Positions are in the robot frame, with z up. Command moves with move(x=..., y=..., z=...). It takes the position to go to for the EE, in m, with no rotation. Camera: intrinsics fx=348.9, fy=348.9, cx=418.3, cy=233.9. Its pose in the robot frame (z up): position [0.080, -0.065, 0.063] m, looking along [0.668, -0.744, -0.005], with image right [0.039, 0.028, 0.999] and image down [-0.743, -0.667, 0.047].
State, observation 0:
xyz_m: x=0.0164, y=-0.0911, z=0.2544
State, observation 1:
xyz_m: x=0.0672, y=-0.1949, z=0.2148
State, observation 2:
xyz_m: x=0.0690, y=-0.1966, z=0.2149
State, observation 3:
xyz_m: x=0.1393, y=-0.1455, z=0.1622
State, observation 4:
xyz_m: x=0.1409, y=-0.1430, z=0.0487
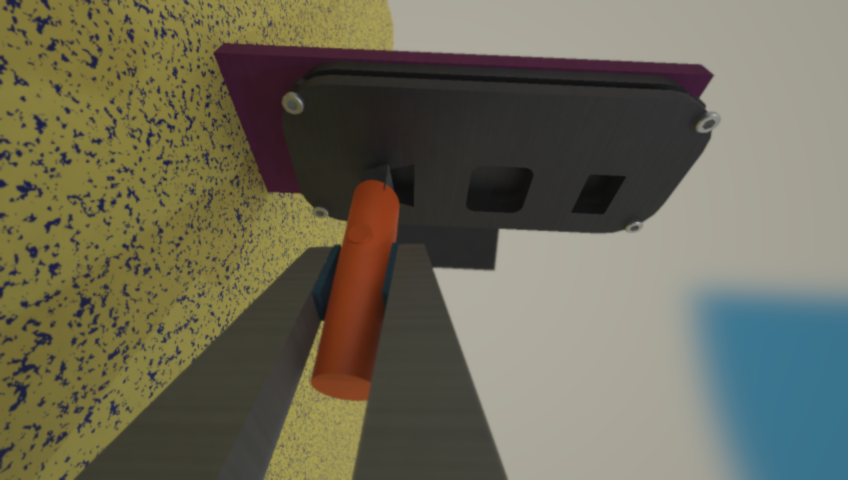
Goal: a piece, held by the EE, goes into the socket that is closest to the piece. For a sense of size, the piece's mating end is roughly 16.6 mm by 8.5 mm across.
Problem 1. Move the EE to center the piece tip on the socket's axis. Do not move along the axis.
move(x=0.1409, y=-0.1444, z=0.0551)
